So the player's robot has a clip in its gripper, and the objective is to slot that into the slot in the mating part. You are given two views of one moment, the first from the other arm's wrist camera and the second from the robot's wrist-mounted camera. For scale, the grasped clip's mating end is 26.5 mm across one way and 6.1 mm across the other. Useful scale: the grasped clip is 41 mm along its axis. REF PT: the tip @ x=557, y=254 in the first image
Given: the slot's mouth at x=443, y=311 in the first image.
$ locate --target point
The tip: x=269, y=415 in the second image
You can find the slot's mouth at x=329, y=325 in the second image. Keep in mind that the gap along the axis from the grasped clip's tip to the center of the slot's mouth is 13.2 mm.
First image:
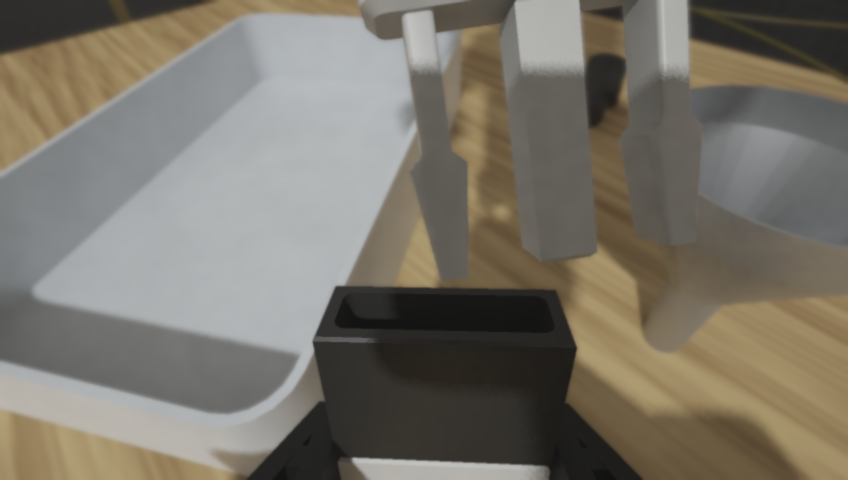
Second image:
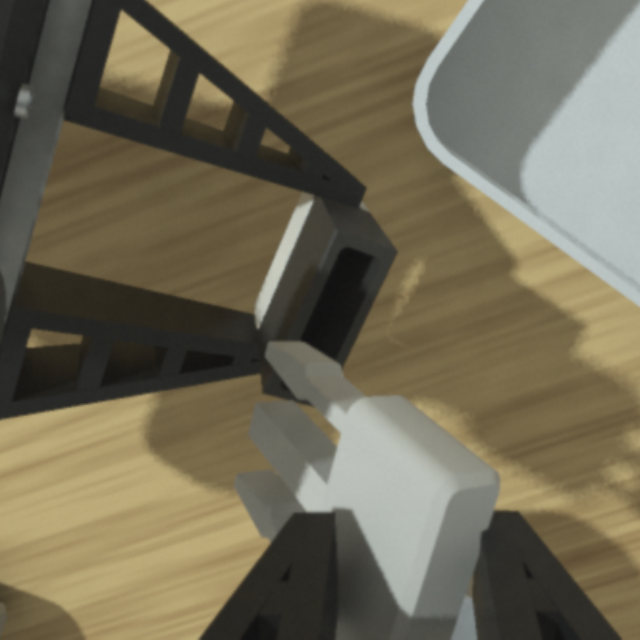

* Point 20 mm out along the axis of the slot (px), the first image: x=443, y=164
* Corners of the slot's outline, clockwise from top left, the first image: x=345, y=292, x=545, y=296, x=557, y=333, x=331, y=328
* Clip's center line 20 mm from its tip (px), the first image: x=537, y=39
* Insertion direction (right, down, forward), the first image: [0.02, 0.86, 0.50]
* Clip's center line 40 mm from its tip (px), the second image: x=432, y=604
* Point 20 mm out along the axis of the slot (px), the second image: x=349, y=387
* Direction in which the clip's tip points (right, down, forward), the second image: [-0.58, -0.31, 0.75]
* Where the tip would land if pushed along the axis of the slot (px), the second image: x=264, y=371
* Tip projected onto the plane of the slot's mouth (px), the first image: x=541, y=352
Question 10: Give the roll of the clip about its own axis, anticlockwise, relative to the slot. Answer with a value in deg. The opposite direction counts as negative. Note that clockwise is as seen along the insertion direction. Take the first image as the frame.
+7
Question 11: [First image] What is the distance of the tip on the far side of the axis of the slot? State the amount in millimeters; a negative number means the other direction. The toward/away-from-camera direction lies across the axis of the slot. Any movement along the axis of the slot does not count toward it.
-5.5
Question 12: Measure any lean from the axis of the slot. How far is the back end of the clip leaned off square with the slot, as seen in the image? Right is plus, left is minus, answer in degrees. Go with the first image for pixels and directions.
-11°
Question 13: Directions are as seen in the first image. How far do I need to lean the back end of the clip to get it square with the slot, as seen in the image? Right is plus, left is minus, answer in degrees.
11°
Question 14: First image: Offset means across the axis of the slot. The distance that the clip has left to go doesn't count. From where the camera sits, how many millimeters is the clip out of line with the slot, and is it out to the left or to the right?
12.2 mm, to the right
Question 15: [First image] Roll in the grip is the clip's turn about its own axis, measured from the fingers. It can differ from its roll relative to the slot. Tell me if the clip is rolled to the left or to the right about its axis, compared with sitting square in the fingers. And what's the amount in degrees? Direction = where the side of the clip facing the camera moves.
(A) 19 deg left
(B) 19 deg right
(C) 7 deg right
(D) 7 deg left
A
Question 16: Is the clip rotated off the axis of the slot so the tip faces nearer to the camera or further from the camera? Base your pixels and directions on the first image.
Nearer
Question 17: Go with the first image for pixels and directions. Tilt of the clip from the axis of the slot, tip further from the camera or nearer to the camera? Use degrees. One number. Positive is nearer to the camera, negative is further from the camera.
+18
